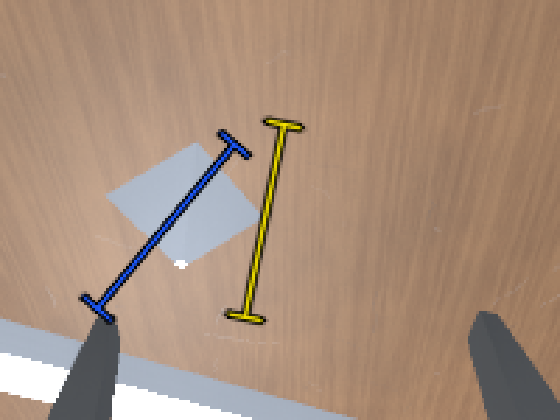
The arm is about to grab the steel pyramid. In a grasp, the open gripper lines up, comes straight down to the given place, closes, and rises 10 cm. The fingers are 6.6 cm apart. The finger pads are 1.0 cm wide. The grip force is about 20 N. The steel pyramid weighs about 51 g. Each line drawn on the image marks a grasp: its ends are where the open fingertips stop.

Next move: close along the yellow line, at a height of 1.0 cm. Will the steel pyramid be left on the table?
Yes.
